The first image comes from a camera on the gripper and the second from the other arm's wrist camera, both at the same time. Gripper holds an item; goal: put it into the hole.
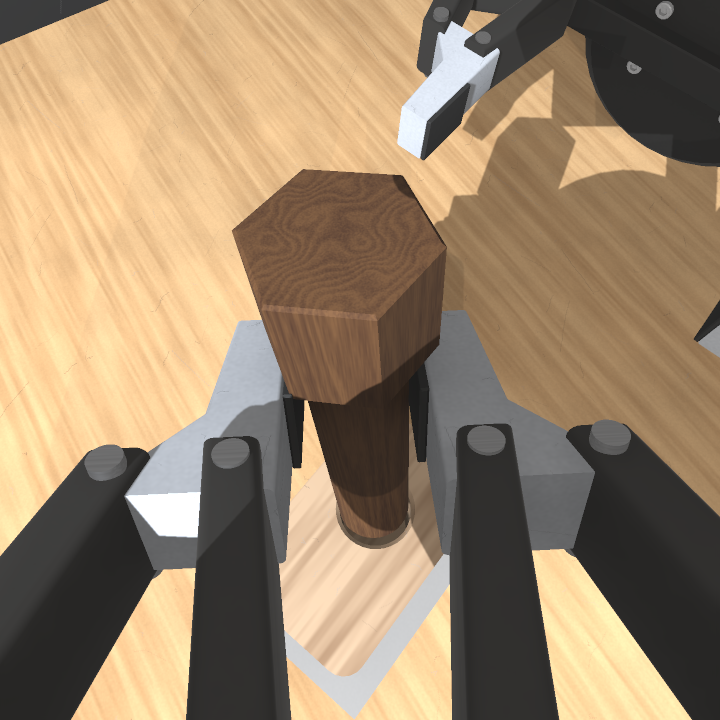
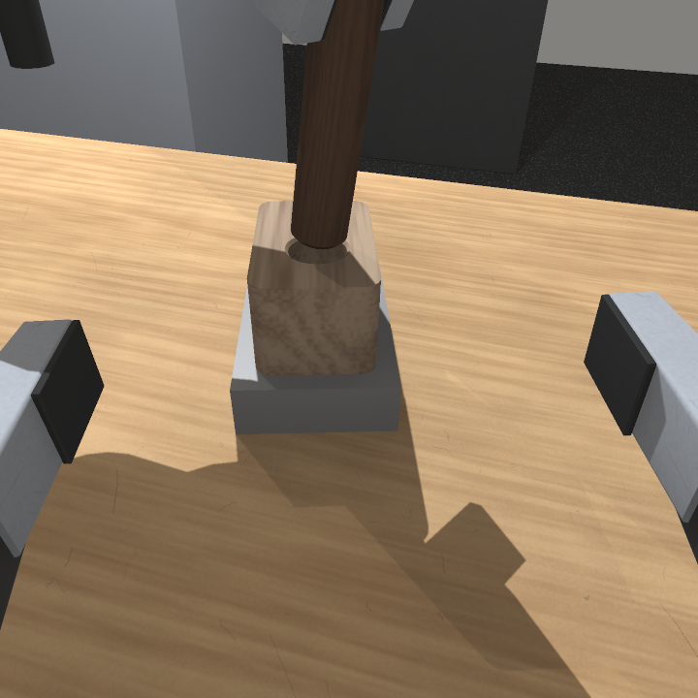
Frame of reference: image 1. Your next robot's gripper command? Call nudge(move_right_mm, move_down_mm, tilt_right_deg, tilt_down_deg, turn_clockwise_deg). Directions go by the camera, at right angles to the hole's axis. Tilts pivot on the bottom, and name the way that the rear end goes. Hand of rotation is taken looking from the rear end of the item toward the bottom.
nudge(0.4, 0.0, 3, 7, 0)
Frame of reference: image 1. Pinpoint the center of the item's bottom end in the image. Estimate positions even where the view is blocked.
(373, 505)
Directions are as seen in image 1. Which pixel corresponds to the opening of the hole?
(375, 508)
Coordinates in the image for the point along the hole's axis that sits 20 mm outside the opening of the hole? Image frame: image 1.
(376, 491)
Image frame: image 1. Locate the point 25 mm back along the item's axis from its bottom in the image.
(368, 469)
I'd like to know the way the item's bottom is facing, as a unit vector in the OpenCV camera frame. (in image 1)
[0.06, 0.52, 0.85]
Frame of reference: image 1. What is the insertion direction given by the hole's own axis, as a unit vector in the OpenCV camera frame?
[0.01, 0.41, 0.91]
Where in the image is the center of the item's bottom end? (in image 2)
(318, 237)
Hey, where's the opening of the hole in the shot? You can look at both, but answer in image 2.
(317, 248)
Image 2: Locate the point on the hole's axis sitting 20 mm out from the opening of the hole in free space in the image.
(316, 187)
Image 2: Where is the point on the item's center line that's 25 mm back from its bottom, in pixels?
(327, 161)
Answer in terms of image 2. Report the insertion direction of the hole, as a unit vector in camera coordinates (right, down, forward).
[-0.02, 0.80, 0.60]
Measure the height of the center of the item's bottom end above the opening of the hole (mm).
3.5 mm
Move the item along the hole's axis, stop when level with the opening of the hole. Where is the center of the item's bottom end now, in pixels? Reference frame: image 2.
(318, 247)
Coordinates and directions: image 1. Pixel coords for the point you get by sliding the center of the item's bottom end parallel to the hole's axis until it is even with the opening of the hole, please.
(373, 508)
